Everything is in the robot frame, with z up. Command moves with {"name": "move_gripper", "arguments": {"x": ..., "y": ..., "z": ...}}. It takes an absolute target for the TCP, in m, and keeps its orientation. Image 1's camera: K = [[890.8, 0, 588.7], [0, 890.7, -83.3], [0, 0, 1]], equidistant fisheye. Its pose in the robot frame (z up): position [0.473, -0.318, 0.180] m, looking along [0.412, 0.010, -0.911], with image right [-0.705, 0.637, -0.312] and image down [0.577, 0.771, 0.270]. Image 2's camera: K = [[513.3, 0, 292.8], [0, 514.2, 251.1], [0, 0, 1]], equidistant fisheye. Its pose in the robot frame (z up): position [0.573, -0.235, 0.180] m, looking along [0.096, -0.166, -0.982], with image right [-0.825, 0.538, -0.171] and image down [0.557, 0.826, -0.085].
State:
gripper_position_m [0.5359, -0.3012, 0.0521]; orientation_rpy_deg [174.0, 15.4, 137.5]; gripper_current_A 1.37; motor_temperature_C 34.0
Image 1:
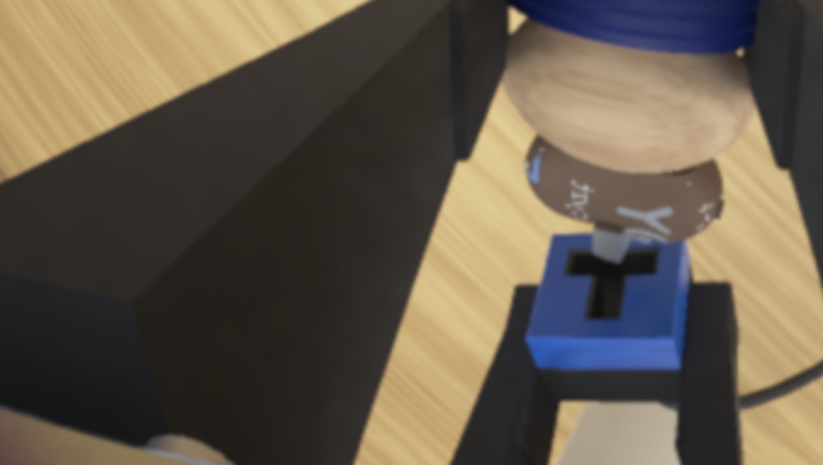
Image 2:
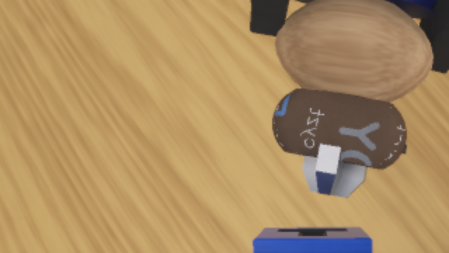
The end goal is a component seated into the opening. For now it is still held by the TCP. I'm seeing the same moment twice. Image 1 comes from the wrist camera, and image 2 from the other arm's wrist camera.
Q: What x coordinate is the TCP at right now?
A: 0.5359 m

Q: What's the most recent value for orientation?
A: [174.0, 15.4, 137.5]

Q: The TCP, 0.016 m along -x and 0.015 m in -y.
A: {"name": "move_gripper", "arguments": {"x": 0.5199, "y": -0.3162, "z": 0.0521}}
